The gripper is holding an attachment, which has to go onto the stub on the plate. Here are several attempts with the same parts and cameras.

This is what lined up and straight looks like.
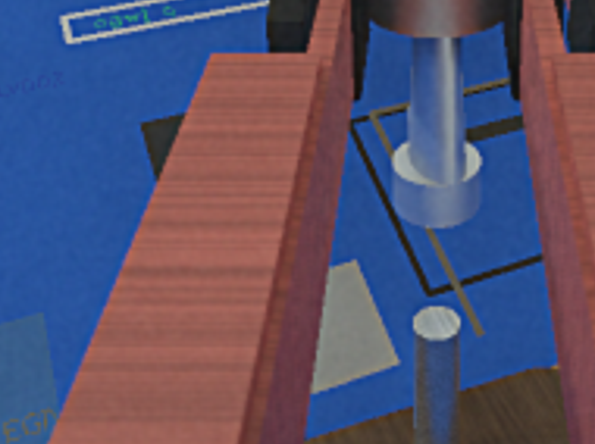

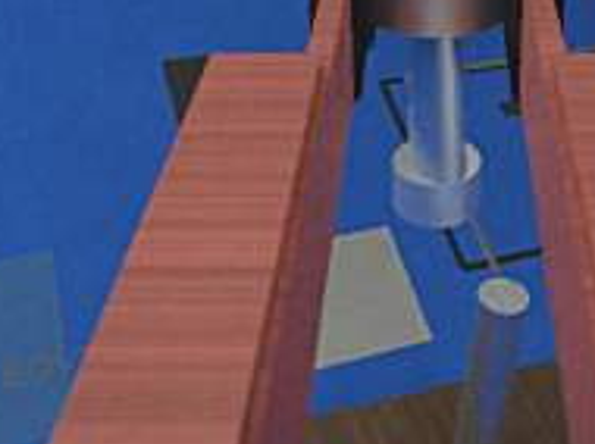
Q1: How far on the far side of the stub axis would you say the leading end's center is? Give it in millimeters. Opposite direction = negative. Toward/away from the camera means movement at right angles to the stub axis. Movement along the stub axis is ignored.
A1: 9

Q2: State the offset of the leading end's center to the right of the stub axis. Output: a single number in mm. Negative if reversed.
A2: -14

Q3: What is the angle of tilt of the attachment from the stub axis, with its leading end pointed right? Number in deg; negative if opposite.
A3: 6
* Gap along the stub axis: 11 mm

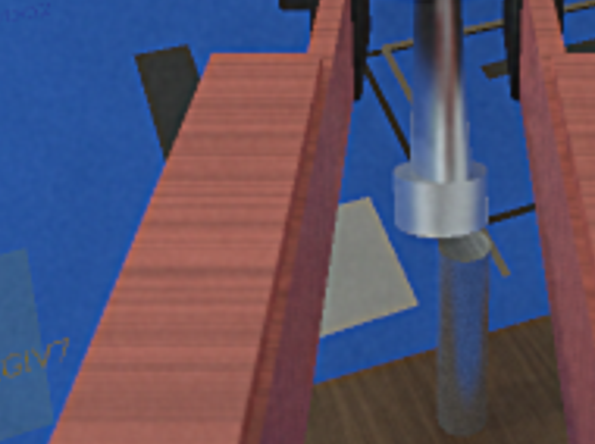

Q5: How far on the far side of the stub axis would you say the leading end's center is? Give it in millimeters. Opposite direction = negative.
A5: -1

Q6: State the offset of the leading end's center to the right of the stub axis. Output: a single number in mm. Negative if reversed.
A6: -4

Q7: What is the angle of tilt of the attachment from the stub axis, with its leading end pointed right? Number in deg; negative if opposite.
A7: 1
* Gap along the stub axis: 5 mm

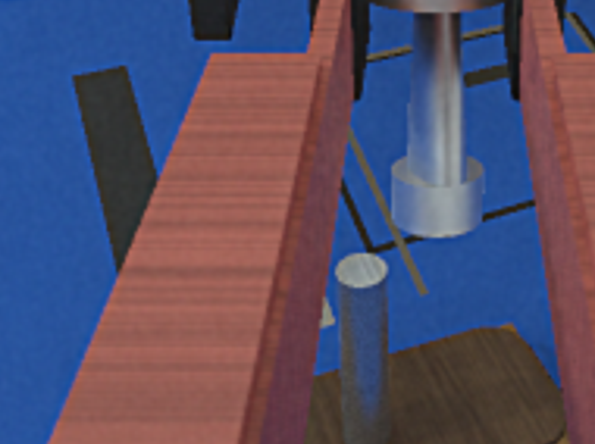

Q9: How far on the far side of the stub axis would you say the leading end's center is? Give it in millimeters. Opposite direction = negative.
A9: -1

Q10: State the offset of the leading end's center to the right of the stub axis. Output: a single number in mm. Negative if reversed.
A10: 14

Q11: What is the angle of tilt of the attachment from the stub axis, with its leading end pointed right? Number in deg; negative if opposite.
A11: 0
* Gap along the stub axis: 11 mm
